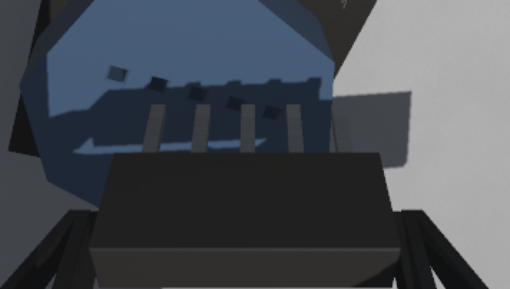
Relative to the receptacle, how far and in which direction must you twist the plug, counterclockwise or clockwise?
Twist it 22° clockwise.
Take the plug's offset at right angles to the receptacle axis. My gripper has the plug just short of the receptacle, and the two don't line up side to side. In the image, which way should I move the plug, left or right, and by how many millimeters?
Left, 9.3 mm
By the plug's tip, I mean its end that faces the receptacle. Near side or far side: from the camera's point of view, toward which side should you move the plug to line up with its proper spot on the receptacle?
Far side
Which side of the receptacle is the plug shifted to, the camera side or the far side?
The camera side, 4.1 mm.
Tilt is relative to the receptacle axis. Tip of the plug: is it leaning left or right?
Right.
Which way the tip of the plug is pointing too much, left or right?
It points too much to the right.
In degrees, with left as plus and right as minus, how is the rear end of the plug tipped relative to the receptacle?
+6°
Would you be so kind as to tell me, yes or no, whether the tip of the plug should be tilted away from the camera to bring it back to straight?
Yes
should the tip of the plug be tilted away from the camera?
yes
